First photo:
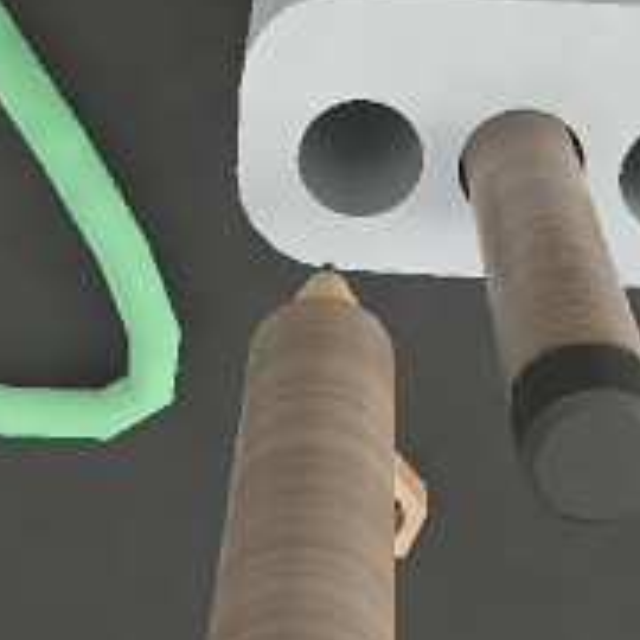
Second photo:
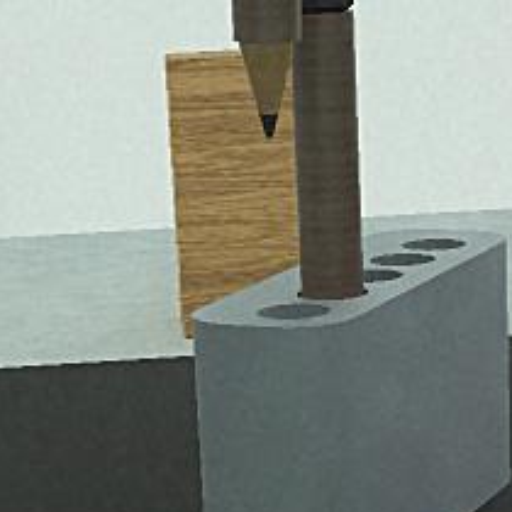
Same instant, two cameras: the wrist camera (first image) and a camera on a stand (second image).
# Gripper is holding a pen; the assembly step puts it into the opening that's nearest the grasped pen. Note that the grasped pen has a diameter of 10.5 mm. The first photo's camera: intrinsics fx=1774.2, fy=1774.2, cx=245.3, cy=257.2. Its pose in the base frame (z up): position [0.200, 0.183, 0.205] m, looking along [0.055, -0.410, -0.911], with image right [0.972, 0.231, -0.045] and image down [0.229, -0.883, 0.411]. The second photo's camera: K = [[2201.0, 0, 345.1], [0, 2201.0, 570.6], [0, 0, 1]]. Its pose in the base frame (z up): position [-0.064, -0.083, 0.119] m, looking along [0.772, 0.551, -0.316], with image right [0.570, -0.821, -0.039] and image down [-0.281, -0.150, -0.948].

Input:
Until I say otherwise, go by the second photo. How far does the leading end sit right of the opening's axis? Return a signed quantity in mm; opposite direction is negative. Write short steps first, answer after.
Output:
Leading end at [269, 137], opening at [293, 311]
Gap along the axis ≈ 28.2 mm
Pushed straight in, it lands at [278, 314]
Its miss has a component of 15.9 px left
Scale that way ≈ 6.23 px/mm
Offset = 15.9 / 6.23 = 2.6 mm
Answer: -2.6

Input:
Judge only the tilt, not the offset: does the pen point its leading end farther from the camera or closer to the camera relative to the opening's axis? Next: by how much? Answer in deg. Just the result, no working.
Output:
farther, 2°

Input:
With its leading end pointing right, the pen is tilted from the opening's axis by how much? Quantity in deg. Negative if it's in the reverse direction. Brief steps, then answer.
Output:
Leading end at [269, 137]
10 mm back along its center line: [267, 71]
If it were straight, that would be at [266, 71]
The difference has a component of 1.6 px right
At about 6.47 px/mm, that's 1.6 / 6.47 = 0.2 mm
Its tail end leans asin(0.2 / 10) = 1° that way, so its leading end points left
Answer: -1

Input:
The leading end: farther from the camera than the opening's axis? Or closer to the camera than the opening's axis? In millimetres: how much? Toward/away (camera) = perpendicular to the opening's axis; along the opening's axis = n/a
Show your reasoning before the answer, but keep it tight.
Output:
The second photo: leading end at [269, 137], opening at [293, 311]
The first photo: leading end at [328, 267], opening at [360, 159]
Let g be the gap along the axis, d the offset away from the second photo's camera, and s the offset to the right in the second photo
s ≈ -2.5 mm
In the second photo it looks 27.2 mm out along the axis: 0.98 g + 0.2 d = 27.2
In the first photo it looks -2.9 mm across the axis (right is positive): 0.94 d + 0.34 s = -2.9
Solving: g = 28.2 mm, d = -2.2 mm
Answer: closer, 2.2 mm

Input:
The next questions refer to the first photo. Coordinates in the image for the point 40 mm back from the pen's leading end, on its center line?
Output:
[306, 567]

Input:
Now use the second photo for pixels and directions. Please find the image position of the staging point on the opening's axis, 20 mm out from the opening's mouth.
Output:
[288, 186]

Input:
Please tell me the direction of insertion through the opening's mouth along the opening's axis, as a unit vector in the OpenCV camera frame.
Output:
[0.04, 0.95, 0.32]

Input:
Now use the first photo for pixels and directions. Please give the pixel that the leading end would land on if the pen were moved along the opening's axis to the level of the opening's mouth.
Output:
[329, 144]

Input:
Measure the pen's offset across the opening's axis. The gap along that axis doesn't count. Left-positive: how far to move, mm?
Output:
-2.9 mm

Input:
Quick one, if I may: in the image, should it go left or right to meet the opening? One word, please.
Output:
right
